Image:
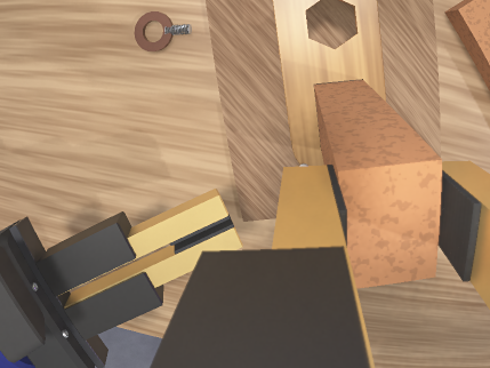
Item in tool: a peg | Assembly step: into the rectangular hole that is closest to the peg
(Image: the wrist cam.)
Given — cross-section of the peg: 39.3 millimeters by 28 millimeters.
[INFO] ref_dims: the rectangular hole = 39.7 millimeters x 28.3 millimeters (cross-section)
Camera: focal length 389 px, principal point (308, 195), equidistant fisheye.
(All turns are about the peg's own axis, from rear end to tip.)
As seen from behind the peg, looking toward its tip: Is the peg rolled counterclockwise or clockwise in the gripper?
counterclockwise

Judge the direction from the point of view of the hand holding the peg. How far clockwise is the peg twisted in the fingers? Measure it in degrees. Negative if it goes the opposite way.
-5
